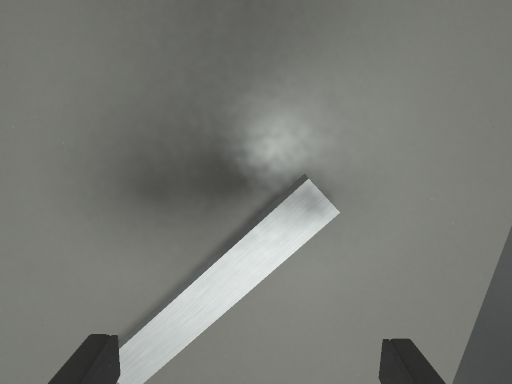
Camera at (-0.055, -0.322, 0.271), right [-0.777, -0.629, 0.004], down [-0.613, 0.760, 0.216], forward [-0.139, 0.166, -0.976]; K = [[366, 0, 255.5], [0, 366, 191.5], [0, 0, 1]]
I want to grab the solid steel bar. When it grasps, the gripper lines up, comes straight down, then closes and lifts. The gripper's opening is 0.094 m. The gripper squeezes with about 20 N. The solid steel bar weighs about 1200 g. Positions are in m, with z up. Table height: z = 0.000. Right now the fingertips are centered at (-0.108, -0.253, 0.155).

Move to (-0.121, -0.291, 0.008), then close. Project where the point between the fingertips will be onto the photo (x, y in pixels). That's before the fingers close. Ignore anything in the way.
(297, 200)

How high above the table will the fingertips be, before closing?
0.008 m

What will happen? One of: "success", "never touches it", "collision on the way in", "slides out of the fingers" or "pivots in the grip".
pivots in the grip

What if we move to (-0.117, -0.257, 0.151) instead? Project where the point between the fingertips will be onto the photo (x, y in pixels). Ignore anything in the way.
(275, 354)

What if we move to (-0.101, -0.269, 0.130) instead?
(260, 280)
